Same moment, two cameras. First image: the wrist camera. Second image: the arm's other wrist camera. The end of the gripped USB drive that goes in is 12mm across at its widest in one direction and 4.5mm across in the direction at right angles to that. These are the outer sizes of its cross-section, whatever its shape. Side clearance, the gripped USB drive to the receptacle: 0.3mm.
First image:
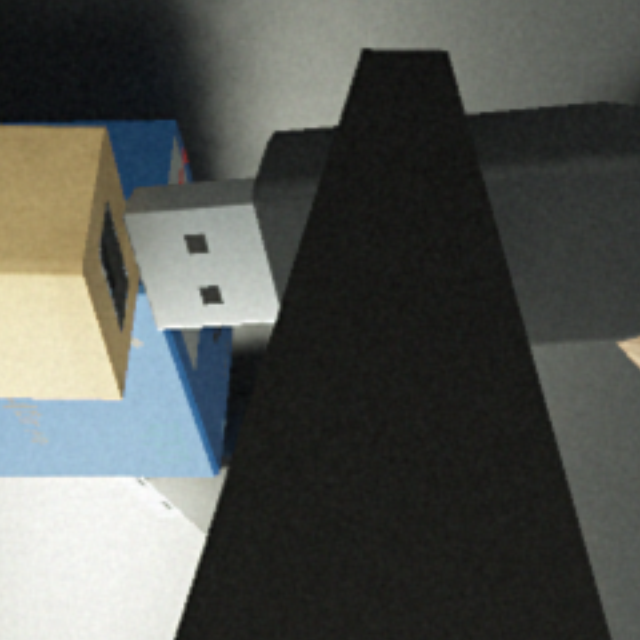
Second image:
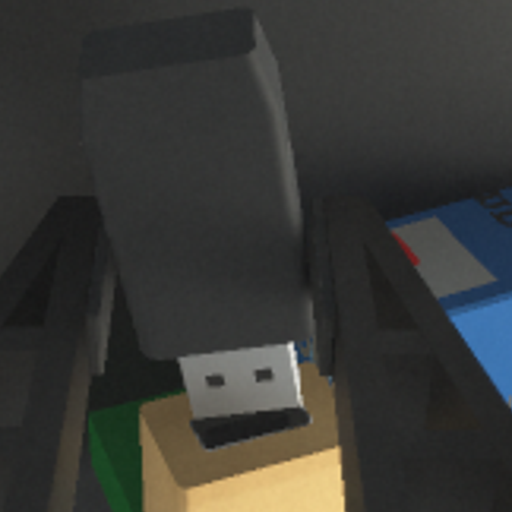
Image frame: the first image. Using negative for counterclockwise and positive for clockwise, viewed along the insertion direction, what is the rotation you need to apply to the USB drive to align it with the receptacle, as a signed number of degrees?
-22°

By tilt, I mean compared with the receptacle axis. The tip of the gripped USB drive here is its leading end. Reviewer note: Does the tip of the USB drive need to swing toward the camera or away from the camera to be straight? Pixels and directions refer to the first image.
The tip needs to swing 10° toward the camera.

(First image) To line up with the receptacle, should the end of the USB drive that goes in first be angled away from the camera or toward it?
toward

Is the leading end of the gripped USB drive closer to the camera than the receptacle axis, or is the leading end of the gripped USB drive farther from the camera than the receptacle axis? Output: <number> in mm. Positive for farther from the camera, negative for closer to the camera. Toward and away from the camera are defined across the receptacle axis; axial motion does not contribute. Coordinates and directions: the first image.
0

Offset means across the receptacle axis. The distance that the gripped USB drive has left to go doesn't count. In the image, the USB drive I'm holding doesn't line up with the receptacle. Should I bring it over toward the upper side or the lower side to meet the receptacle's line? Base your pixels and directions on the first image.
lower

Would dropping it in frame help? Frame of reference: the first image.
Yes

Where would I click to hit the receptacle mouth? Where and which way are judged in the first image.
[114, 268]

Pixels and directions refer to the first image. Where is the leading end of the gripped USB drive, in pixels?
[145, 259]

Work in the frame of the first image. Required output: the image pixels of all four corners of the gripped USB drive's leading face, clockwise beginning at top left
[133, 186], [167, 299], [156, 330], [120, 215]

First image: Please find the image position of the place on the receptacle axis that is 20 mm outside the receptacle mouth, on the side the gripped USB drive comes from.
[349, 273]

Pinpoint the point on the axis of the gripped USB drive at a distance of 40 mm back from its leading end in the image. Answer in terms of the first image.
[616, 222]

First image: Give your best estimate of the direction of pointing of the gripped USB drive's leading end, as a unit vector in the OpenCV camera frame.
[-0.98, 0.08, 0.17]

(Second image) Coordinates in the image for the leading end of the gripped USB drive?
[247, 399]

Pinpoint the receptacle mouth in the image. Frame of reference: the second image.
[250, 421]

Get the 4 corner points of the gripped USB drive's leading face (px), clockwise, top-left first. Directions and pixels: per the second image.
[194, 391], [299, 378], [302, 407], [194, 420]

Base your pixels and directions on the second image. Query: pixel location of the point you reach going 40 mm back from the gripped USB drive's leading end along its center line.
[179, 97]

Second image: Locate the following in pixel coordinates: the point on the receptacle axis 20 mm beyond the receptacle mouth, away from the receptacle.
[253, 276]

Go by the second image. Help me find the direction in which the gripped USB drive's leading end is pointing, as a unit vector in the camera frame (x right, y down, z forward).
[0.17, 0.77, 0.62]

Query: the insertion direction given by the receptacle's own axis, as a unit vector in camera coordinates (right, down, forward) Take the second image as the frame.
[0.00, 0.83, 0.56]

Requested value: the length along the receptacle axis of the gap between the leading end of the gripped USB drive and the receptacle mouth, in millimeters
3 mm

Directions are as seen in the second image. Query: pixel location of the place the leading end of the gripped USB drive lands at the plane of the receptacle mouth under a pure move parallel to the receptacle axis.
[247, 416]

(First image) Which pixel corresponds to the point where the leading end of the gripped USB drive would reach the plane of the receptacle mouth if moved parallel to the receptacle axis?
[115, 258]

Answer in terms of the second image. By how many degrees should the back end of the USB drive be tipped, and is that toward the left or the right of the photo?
10°, toward the right.

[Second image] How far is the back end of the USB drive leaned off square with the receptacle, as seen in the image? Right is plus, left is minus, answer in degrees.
-10°
